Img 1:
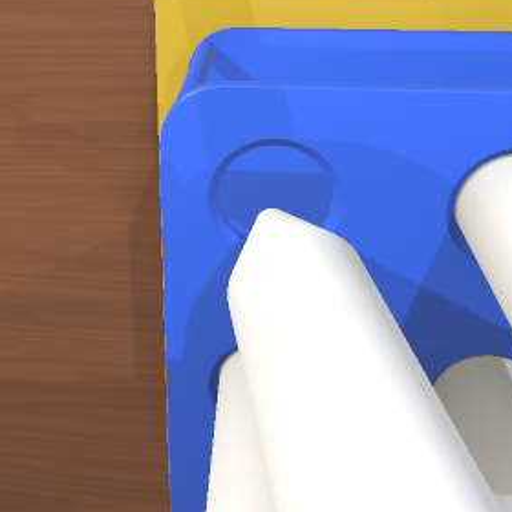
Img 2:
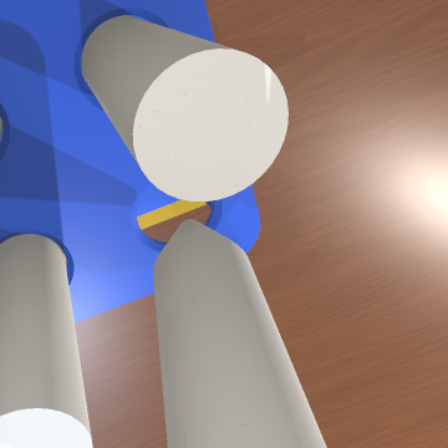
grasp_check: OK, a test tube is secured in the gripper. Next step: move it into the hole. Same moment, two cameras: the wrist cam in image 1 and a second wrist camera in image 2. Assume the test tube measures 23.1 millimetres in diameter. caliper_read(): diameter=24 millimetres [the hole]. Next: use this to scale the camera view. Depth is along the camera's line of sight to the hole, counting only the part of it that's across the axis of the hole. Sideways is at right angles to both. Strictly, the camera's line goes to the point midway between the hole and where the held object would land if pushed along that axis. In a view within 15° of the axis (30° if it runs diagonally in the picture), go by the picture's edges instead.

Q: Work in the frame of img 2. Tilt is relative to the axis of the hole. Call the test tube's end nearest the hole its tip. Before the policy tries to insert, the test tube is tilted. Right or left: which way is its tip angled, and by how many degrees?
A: Right, 11 degrees

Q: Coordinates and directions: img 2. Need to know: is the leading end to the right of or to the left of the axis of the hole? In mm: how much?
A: 0.7 mm right
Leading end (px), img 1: [270, 221]
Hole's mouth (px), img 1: [275, 201]
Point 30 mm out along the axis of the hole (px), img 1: [275, 288]
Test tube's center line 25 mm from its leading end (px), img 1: [303, 305]
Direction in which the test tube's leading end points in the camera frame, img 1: [-0.11, -0.35, 0.93]
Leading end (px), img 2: [190, 227]
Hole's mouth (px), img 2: [177, 213]
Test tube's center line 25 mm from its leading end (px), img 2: [204, 285]
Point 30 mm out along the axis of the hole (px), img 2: [217, 273]
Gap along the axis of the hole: 8.7 mm
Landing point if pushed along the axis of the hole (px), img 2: [180, 213]
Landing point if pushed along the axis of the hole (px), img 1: [270, 199]

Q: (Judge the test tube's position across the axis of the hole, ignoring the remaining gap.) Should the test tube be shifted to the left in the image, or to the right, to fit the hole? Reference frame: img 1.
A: It should be shifted to the right.
